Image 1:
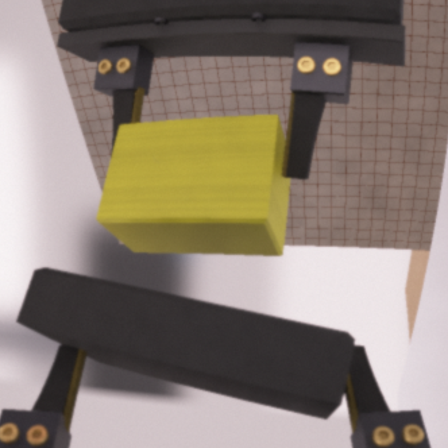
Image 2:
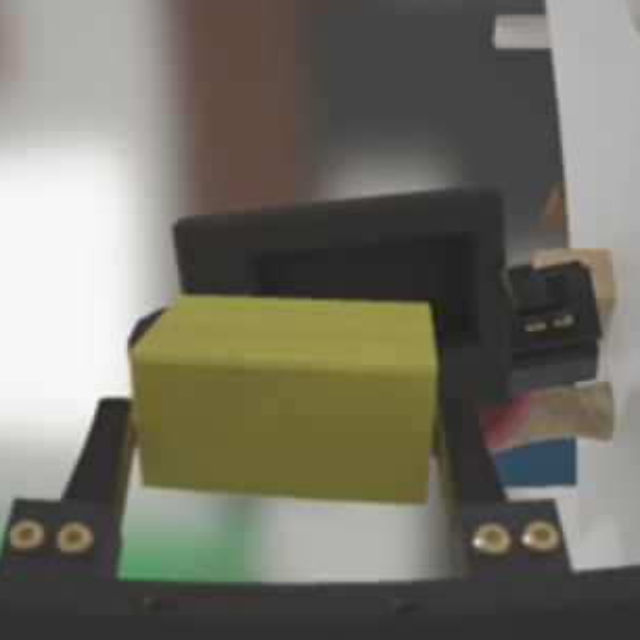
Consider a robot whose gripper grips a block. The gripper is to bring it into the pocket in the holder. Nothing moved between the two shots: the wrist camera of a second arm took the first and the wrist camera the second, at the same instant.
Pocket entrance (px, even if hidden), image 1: (224, 332)
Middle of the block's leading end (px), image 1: (190, 239)
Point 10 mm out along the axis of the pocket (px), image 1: (232, 300)
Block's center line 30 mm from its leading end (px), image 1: (204, 157)
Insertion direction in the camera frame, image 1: [-0.26, 0.94, -0.24]
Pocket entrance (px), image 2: (369, 303)
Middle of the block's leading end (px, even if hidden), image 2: (302, 357)
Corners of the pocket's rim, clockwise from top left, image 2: (251, 258), (475, 234), (481, 346), (266, 370)
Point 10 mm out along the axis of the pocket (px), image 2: (373, 314)
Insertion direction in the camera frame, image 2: [-0.01, -0.28, 0.96]
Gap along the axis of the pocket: 25.6 mm
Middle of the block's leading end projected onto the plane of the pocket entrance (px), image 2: (302, 324)
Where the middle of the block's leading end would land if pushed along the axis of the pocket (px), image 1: (167, 316)
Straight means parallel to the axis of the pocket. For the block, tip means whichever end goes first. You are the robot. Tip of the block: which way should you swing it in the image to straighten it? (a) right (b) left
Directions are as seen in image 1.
b
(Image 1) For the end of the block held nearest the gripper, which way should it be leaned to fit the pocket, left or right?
right
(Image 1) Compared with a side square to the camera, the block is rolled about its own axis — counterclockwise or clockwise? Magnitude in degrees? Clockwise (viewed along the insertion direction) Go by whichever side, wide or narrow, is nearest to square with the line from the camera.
Clockwise, 23°
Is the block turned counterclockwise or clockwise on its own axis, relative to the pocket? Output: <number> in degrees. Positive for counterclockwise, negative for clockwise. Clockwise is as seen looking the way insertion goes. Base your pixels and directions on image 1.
-7
